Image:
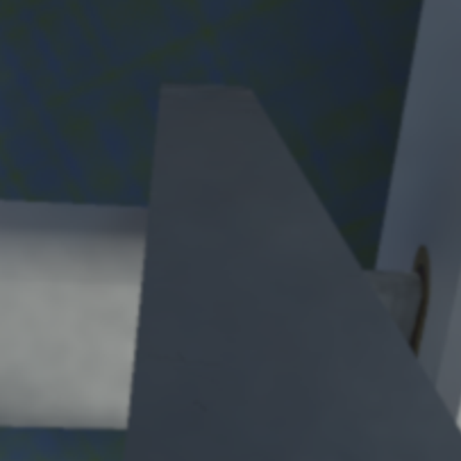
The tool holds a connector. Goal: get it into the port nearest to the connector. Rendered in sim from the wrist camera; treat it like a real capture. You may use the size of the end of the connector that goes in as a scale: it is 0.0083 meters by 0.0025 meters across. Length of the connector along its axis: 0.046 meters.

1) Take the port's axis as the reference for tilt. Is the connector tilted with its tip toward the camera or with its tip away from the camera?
It's tilted 9° with its tip away from the camera.
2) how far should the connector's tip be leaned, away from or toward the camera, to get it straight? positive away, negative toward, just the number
-9°
